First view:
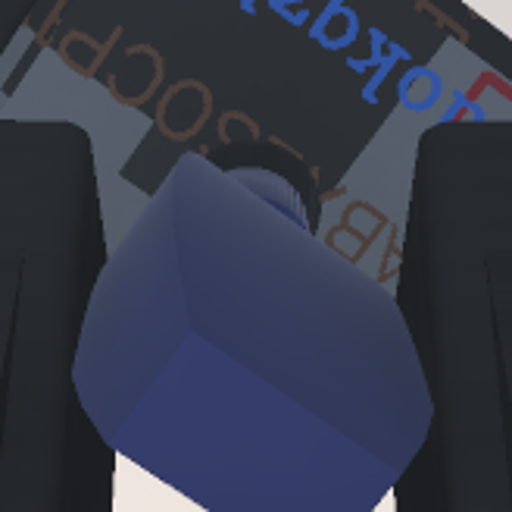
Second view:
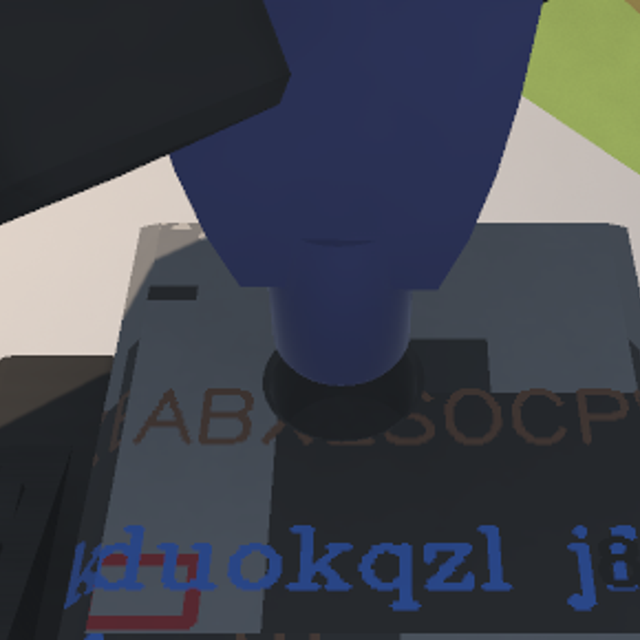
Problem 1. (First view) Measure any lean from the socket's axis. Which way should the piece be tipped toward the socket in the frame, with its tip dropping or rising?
rising
